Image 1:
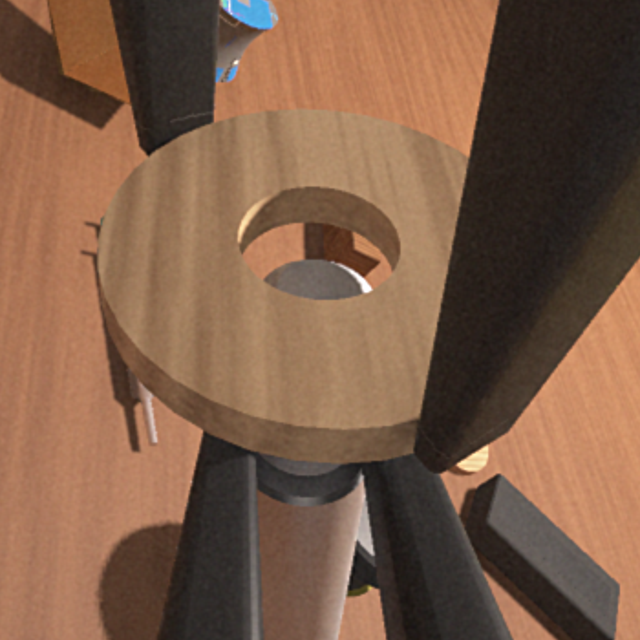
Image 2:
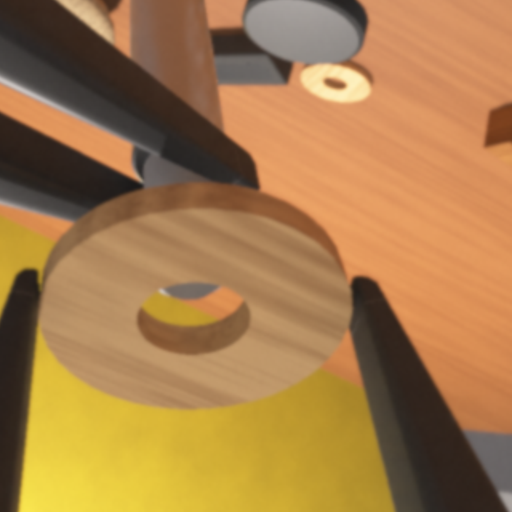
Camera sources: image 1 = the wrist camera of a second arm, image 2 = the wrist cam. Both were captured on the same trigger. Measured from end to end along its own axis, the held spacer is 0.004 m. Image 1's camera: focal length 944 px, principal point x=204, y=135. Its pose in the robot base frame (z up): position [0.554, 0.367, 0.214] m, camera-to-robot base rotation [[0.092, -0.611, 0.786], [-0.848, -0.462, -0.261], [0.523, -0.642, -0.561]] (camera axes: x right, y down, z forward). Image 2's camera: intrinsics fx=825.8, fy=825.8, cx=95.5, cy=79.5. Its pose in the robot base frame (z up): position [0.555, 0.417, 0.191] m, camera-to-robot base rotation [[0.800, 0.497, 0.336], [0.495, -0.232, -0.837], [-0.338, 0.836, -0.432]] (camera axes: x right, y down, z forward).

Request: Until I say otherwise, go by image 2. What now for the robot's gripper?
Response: It's lined up and straight, so push it straight on.
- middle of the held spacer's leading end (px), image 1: x=315, y=275
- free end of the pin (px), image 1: x=317, y=288
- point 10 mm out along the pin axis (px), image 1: x=327, y=203
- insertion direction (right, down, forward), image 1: [0.00, 0.79, 0.61]
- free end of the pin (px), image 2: x=189, y=281
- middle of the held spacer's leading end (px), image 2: x=191, y=291
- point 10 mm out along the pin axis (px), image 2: x=195, y=349
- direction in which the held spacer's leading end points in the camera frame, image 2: [0.02, -0.59, 0.81]
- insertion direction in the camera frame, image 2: [0.03, -0.59, 0.81]
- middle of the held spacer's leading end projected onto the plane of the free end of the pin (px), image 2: x=190, y=279
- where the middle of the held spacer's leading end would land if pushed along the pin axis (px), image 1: x=313, y=290
